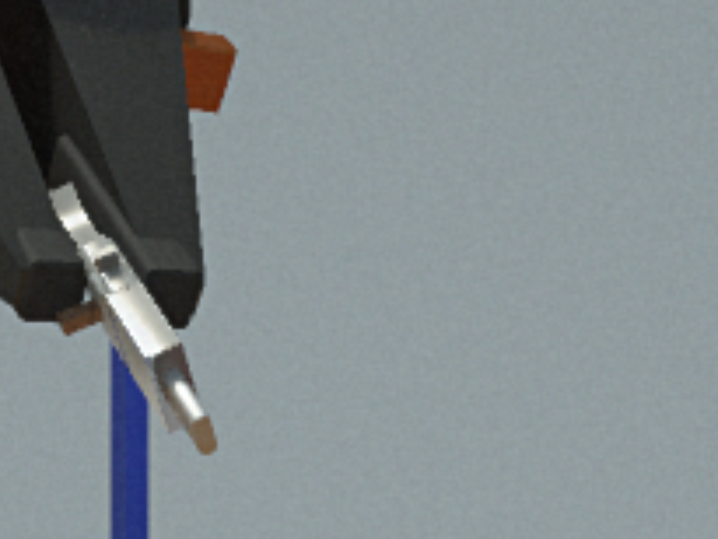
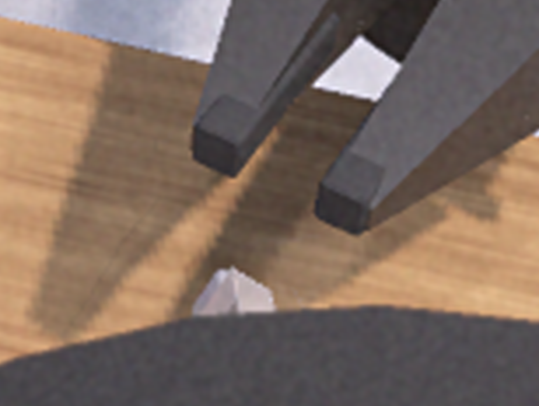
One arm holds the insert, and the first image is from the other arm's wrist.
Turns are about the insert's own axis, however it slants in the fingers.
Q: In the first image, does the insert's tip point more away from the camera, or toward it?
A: toward
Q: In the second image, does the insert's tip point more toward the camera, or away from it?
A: away
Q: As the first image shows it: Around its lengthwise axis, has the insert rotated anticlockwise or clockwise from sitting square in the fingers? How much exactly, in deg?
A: anticlockwise, 31 degrees
